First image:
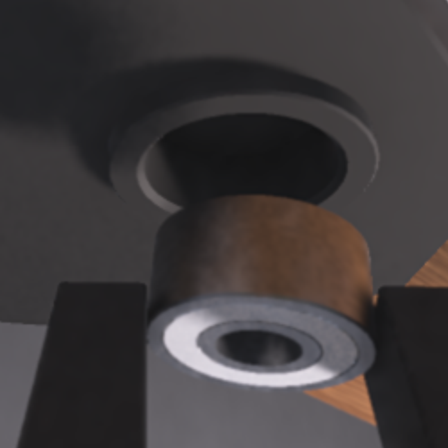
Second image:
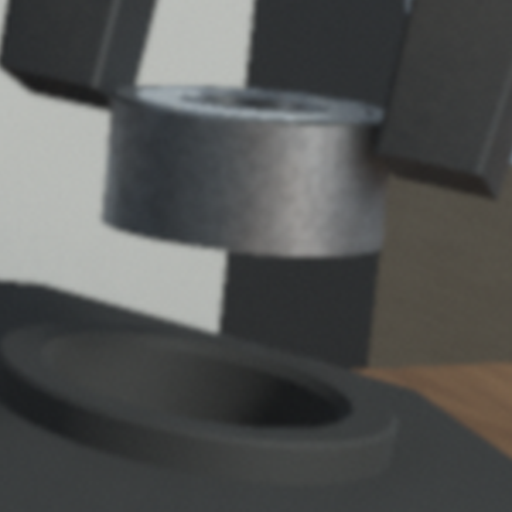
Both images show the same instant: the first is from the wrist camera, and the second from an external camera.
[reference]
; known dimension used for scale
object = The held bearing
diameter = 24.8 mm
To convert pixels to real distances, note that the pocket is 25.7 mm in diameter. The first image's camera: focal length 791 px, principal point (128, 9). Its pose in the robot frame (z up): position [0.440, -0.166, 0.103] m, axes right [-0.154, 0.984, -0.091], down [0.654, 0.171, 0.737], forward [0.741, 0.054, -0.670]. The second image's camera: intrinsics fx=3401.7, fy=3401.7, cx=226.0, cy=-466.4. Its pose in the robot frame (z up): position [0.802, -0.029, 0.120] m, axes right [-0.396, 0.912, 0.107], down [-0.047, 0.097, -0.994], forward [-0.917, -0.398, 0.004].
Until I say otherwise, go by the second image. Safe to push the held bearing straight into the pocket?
Not yet. Swing the held bearing's back end 6 degrees to the right and 3 degrees toward the viewer, pivoting on its leading end. Move the held bearing 0.001 m to the left and 0.003 m toward the viewer. Then slide it straight in.

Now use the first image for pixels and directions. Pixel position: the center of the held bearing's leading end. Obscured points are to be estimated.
(259, 253)

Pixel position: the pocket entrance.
(241, 174)

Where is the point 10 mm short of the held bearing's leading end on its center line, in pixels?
(258, 337)

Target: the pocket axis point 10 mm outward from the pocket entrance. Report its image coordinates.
(247, 245)

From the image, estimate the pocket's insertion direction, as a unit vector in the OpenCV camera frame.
[0.02, -0.73, 0.69]

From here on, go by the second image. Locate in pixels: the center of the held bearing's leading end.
(241, 231)

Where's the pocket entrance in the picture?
(197, 379)

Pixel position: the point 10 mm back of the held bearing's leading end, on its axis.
(251, 116)

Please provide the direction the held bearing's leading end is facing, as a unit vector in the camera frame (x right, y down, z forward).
[-0.09, 0.99, -0.06]

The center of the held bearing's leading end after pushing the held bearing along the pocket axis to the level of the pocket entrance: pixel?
(215, 373)

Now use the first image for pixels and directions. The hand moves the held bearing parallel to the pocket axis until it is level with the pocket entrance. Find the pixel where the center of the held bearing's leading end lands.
(250, 160)
